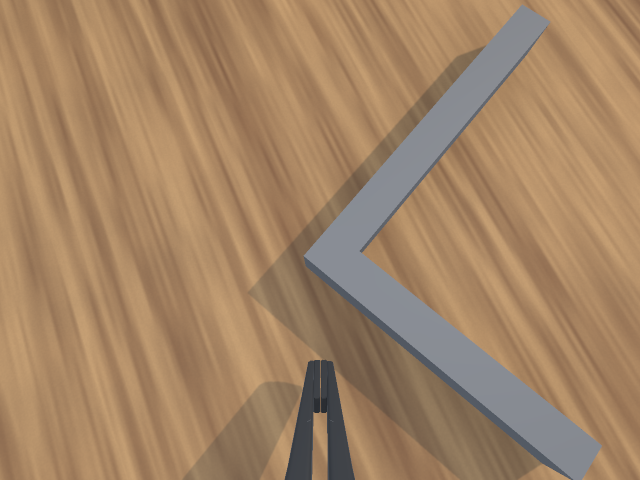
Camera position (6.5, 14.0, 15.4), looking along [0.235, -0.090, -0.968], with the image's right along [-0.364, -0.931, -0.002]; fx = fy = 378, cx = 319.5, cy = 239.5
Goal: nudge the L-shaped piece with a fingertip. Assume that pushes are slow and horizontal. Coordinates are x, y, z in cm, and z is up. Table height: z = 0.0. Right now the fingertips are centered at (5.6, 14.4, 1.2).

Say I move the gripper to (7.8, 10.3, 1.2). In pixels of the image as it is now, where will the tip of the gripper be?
(400, 268)

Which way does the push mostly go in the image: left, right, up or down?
up

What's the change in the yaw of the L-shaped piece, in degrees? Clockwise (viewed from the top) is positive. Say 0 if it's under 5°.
0

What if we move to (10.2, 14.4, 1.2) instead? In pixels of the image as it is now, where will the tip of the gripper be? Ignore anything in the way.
(277, 251)

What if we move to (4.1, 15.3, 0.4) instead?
(314, 416)
